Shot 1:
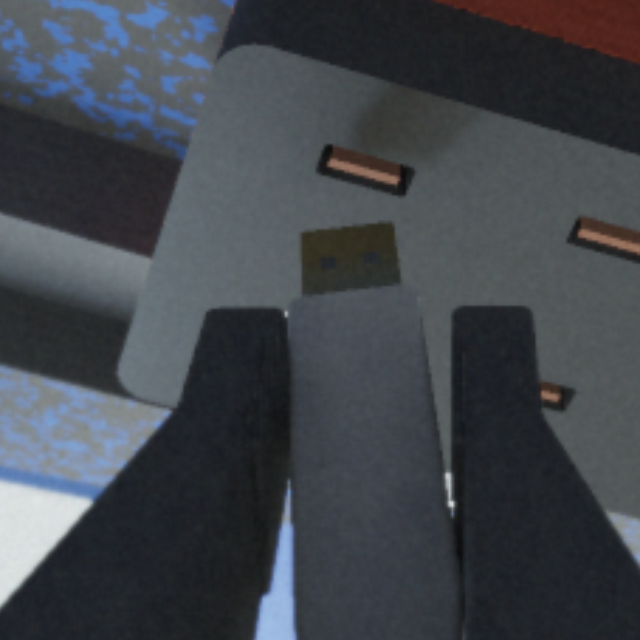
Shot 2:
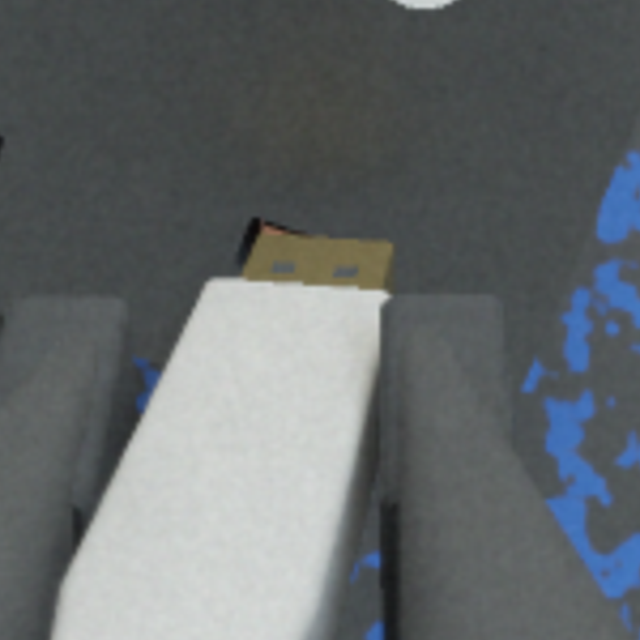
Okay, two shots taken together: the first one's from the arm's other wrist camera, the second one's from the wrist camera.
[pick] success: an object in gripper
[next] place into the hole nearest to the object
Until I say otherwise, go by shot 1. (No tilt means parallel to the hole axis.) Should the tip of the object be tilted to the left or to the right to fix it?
The tip should be tilted to the right.

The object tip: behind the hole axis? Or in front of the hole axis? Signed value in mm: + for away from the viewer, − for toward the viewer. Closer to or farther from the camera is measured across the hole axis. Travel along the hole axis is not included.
5

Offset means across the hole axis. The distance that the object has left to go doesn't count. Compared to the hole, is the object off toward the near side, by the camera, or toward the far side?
Toward the far side, 5 mm.

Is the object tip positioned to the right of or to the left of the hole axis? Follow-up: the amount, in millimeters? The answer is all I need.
left, 1 mm

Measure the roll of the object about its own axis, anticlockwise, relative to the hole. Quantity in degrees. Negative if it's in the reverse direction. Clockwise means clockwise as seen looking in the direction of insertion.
20.2

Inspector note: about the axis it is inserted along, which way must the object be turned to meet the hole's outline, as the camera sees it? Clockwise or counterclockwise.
clockwise

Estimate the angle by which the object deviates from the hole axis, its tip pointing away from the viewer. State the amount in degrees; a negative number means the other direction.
-3.3
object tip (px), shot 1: (347, 237)
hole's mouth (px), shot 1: (365, 170)
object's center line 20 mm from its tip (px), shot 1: (359, 375)
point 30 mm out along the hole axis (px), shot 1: (346, 357)
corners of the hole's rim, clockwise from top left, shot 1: (325, 142), (417, 168), (404, 198), (314, 172)
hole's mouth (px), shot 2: (307, 261)
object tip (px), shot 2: (326, 260)
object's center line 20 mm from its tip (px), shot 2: (279, 395)
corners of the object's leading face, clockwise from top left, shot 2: (258, 231), (395, 241), (395, 290), (259, 280)
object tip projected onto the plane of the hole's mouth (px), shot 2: (329, 215)
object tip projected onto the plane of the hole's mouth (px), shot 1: (352, 198)
